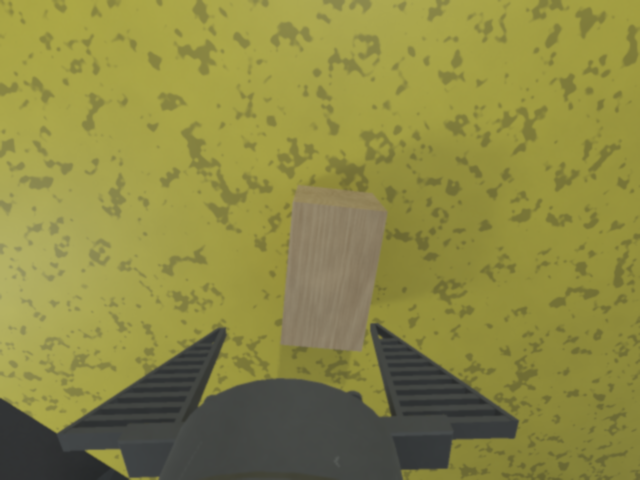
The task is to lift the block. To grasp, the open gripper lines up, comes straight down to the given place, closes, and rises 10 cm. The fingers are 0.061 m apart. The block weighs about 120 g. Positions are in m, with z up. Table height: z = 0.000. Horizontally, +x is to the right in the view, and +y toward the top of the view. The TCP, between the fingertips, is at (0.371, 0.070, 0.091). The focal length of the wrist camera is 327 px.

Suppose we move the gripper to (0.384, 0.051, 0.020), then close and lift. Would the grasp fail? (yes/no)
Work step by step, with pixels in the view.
Open fingertips: (277, 291) and (371, 288)
Their height above the table: 0.020 m
Way in: clear.
The fingers overlap it by 0.028 m from their tips.
Width at the pads: 0.048 m
Once gripped, the pads press on it about 10° from head-on.
Weight: about 120 g
Center of mass: (328, 265), 0.019 m horizontally from the middle of where it's gripped
The pads can hold that.
Answer: no

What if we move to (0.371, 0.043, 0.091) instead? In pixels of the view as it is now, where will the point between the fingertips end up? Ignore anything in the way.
(299, 379)

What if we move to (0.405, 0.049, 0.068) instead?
(368, 336)

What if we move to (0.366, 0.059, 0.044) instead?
(293, 296)

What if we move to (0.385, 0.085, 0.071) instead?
(328, 275)
